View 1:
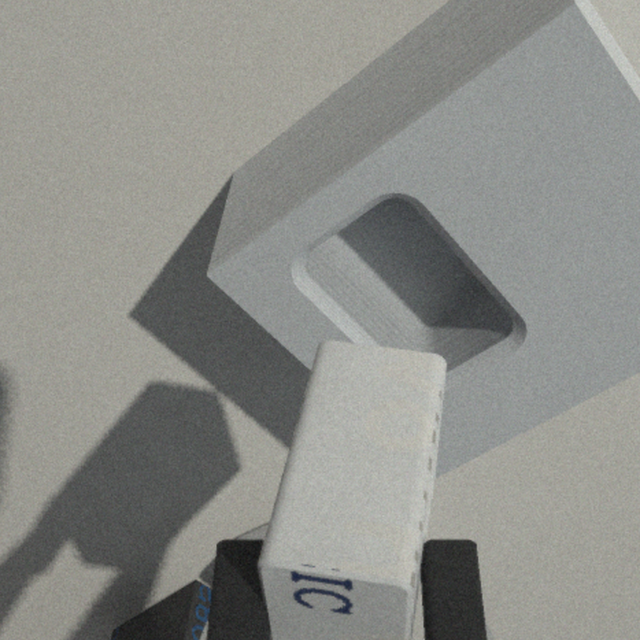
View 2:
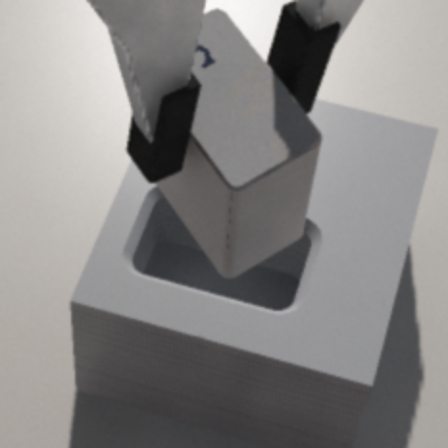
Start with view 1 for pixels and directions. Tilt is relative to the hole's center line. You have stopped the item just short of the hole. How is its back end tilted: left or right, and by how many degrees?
Left, 9°

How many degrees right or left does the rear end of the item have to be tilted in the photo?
9° right.

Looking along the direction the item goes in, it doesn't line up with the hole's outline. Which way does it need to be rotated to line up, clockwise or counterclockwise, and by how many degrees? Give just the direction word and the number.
counterclockwise 40

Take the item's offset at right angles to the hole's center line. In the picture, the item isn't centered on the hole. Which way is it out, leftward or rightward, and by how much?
Leftward, 5.0 mm

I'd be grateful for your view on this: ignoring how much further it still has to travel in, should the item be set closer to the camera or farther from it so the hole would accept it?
closer

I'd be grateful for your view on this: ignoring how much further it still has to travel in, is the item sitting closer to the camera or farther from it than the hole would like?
farther

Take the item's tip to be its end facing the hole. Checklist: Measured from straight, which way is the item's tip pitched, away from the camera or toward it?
The tip is pitched 8° toward the camera.

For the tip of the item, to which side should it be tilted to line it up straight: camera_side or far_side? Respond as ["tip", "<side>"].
["tip", "far_side"]

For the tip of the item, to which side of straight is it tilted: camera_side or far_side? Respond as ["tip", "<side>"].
["tip", "camera_side"]
